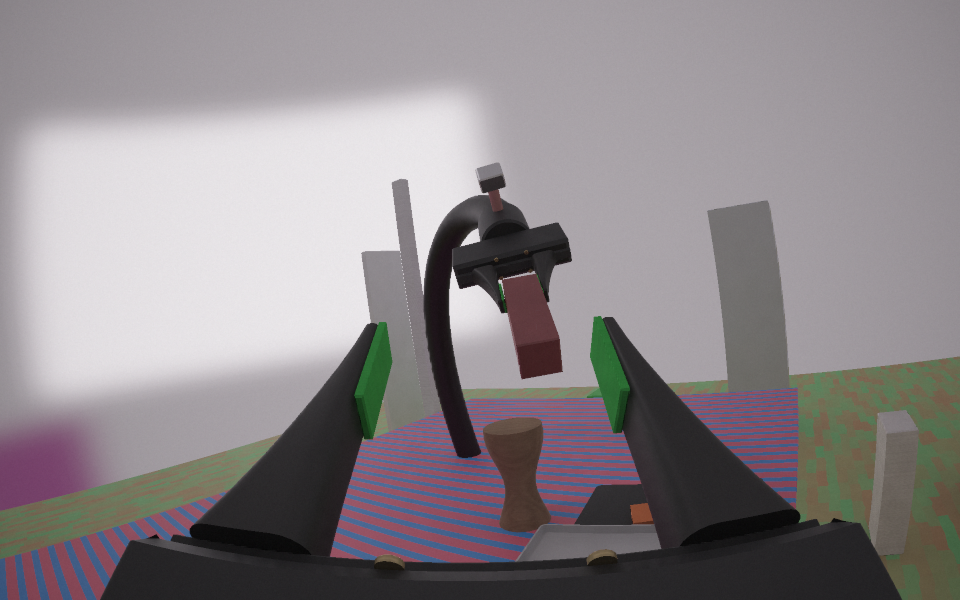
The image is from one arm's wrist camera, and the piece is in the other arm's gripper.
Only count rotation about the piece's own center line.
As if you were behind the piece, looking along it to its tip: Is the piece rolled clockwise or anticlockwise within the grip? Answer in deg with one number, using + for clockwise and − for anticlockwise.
-4.5
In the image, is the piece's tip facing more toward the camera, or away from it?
Toward
